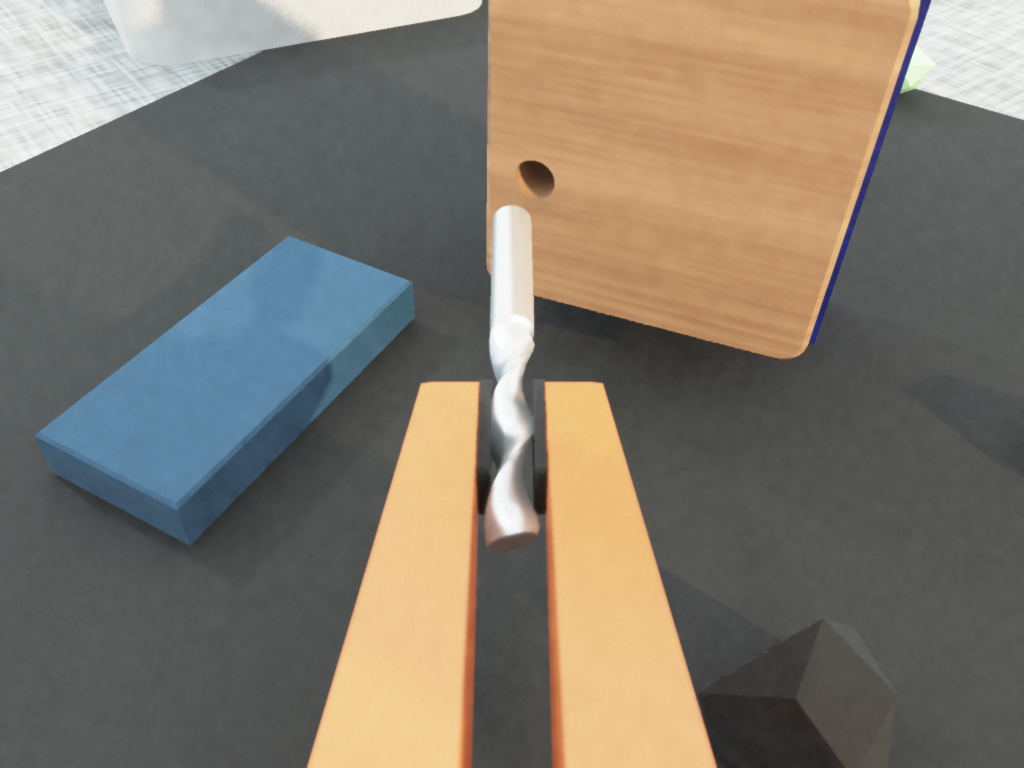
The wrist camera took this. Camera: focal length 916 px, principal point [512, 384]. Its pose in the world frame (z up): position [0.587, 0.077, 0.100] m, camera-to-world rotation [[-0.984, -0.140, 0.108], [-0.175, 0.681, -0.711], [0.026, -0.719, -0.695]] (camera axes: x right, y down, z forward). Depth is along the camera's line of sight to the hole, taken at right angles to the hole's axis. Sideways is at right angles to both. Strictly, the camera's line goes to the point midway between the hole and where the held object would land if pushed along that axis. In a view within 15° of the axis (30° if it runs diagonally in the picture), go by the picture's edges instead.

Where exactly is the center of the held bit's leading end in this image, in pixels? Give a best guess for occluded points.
[511, 219]

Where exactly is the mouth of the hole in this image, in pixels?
[534, 179]

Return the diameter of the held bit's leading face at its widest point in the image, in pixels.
30

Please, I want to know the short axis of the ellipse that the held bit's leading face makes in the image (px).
26

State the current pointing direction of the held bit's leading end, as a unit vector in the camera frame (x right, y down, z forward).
[0.00, -0.68, 0.73]

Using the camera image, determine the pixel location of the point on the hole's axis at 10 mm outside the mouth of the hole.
[512, 211]

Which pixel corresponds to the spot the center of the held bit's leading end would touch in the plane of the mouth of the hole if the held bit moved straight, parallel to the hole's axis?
[530, 193]

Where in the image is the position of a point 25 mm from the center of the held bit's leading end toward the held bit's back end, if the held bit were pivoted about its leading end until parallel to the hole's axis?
[446, 313]

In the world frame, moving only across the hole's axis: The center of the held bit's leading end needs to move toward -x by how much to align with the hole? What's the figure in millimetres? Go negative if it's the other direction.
0.6

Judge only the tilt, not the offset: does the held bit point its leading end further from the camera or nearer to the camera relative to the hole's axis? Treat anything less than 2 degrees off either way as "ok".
Further

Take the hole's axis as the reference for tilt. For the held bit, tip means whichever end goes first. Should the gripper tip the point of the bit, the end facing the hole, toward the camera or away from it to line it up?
Toward the camera

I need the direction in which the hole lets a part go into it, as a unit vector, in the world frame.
[-0.19, -0.98, 0.00]

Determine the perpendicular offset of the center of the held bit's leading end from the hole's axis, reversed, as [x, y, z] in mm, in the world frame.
[-0.6, 0.1, 2.7]

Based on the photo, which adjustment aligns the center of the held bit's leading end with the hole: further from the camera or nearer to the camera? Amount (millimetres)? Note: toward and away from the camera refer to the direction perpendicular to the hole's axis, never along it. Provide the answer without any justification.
2.7 mm nearer

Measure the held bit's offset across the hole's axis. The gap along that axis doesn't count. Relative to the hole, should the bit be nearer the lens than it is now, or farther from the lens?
Nearer

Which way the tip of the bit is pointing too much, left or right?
It points too much to the left.

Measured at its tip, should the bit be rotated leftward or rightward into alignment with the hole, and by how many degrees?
Rightward, 18°
